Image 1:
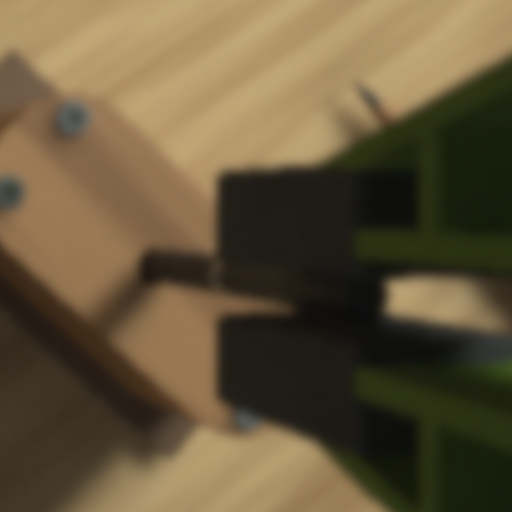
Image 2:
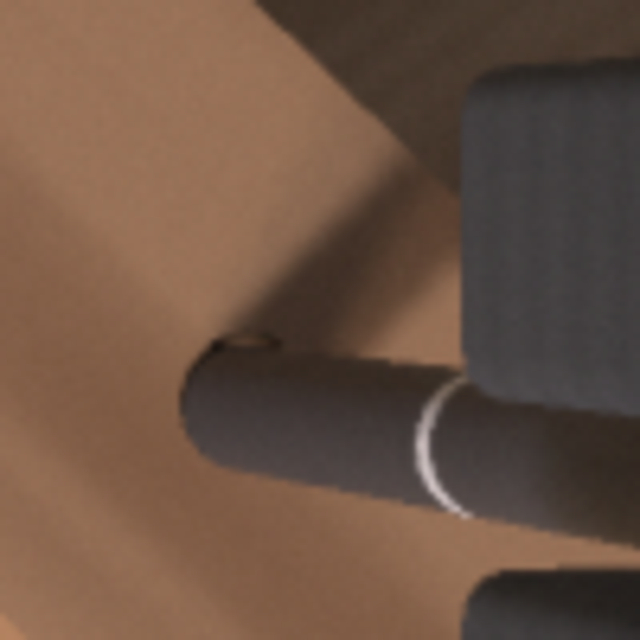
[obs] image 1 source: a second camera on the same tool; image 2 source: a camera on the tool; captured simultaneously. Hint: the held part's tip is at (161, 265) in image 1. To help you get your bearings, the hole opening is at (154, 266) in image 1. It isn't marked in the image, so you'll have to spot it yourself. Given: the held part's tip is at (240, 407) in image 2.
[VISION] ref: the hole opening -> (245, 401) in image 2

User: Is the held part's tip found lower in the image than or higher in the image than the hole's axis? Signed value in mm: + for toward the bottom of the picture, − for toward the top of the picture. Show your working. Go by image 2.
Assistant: Leading end at (240, 407), hole at (245, 401)
Gap along the axis ≈ 1.1 mm
Pushed straight in, it lands at (231, 406)
Its miss has a component of 7.0 px toward the bottom of the picture
Scale that way ≈ 25.69 px/mm
Offset = 7.0 / 25.69 = 0.3 mm
So: 0.3
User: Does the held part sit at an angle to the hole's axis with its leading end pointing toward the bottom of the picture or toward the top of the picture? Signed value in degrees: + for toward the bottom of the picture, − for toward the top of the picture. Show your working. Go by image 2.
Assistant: Leading end at (240, 407)
30 mm back along its center line: (548, 453)
If it were straight, that would be at (548, 453)
The difference has a component of 0.0 px toward the top of the picture
At about 31.41 px/mm, that's 0.0 / 31.41 = 0.0 mm
Its rear end leans asin(0.0 / 30) = 0° that way
So: 0
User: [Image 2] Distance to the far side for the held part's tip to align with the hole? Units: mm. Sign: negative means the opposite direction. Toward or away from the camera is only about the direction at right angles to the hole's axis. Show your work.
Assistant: Image 2: leading end at (240, 407), hole at (245, 401)
Image 1: leading end at (161, 265), hole at (154, 266)
Let g be the gap along the axis, d the offset away from image 2's camera, and s the offset downward in image 2
s ≈ 0.3 mm
In image 2 it looks -0.2 mm out along the axis: 0.33 g + 0.94 d = -0.2
In image 1 it looks 0.9 mm out along the axis: 0.33 g - 0.94 d = 0.9
Solving: g = 1.1 mm, d = -0.6 mm
So: 0.6
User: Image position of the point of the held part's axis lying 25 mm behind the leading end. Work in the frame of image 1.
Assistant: (232, 276)
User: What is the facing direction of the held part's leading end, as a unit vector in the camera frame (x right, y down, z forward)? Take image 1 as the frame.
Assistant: [-0.29, 0.00, 0.96]
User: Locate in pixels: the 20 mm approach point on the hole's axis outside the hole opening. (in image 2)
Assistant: (436, 428)
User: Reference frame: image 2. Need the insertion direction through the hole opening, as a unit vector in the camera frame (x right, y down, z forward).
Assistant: [-0.29, 0.00, 0.96]
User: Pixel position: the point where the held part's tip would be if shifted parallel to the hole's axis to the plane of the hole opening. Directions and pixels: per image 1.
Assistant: (158, 265)
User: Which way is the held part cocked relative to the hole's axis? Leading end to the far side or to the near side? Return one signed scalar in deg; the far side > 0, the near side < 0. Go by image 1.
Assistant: 0
